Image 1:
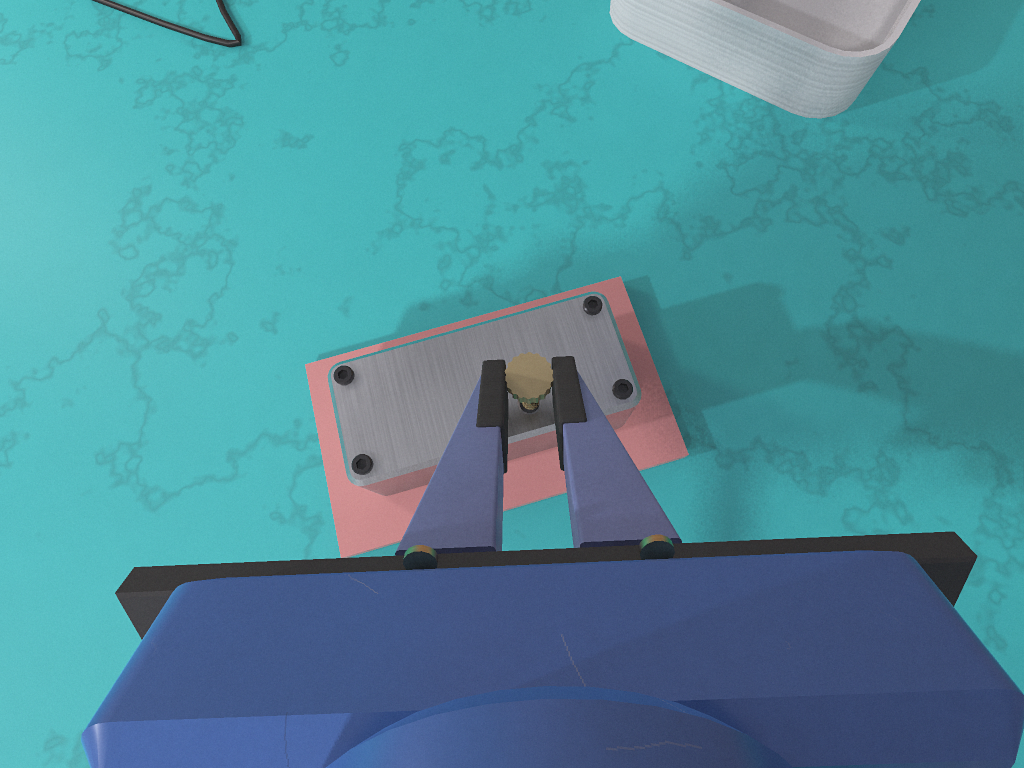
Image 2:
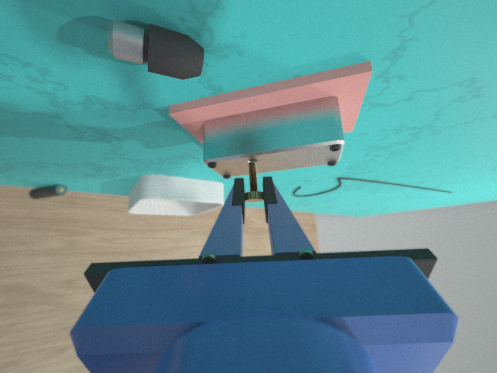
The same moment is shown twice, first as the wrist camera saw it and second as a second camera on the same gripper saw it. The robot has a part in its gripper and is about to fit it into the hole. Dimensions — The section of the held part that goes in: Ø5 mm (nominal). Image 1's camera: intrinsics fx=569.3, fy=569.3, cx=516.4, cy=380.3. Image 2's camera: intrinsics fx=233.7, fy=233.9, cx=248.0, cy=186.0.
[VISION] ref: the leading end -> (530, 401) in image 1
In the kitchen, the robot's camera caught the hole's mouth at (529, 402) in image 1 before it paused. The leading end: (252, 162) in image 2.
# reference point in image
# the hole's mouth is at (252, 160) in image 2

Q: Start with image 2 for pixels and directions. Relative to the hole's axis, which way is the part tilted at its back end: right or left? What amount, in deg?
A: 0.2 degrees right

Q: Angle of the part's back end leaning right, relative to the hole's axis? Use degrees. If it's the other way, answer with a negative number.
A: 0.2

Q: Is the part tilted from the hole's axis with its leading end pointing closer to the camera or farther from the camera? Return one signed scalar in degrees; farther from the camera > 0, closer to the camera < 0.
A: -0.1

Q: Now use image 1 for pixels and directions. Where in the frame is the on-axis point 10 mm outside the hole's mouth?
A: (528, 393)

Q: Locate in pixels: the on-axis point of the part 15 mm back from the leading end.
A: (529, 386)

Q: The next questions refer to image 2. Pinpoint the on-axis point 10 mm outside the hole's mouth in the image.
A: (253, 175)

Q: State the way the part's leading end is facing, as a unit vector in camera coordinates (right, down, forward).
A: [-0.05, -0.97, 0.25]

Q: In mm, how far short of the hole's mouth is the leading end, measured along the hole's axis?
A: 1.4 mm

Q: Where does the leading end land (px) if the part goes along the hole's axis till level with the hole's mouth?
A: (252, 160)

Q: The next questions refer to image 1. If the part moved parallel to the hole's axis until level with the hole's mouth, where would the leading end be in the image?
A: (530, 402)
